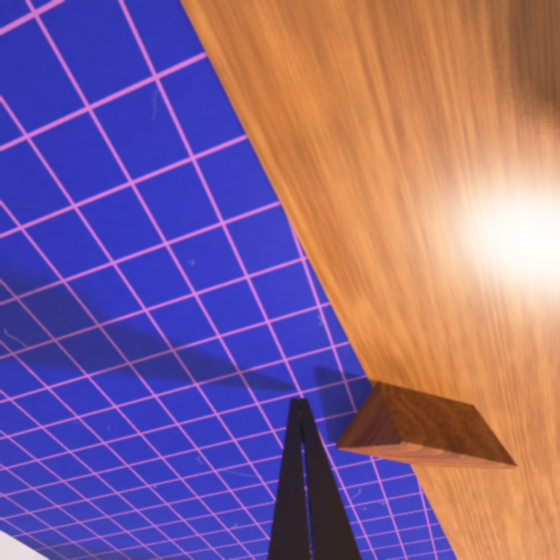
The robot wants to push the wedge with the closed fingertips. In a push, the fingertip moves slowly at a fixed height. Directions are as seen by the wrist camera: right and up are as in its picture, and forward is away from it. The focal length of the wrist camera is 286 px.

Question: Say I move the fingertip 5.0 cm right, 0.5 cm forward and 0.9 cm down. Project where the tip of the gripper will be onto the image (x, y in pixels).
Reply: [394, 413]

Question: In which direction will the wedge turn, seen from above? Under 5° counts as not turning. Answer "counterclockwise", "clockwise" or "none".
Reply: clockwise

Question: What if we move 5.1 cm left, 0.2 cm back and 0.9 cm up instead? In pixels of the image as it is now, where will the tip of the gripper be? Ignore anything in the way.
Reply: [196, 382]

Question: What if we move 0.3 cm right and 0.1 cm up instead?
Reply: [305, 397]
